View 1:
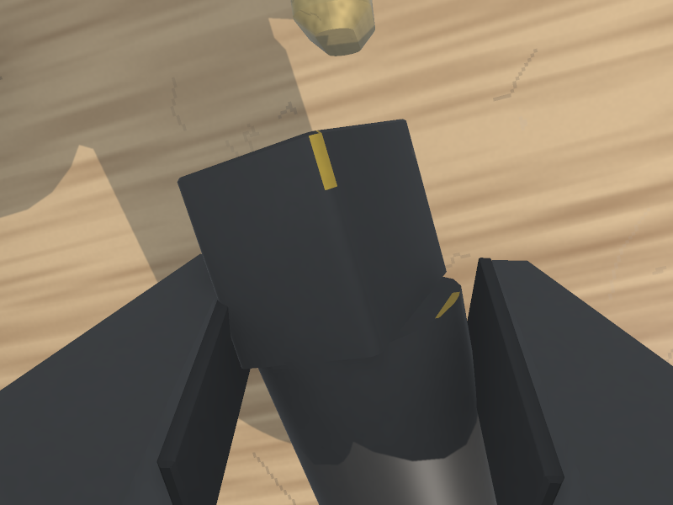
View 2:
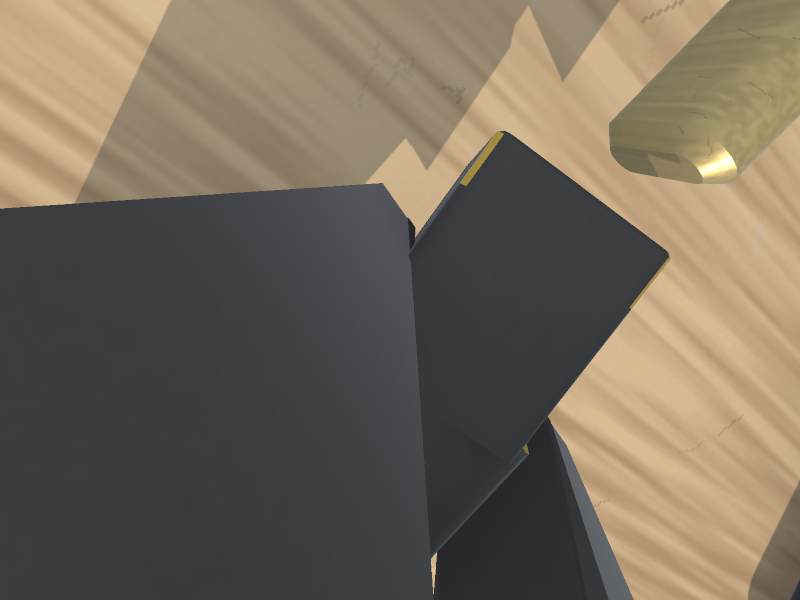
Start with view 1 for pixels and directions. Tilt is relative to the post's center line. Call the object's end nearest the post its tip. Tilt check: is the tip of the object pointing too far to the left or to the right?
left

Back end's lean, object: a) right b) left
a

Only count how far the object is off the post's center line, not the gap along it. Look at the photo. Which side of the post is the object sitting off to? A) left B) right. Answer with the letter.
A

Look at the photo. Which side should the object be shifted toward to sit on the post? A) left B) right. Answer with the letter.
B

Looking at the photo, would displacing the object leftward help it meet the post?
No
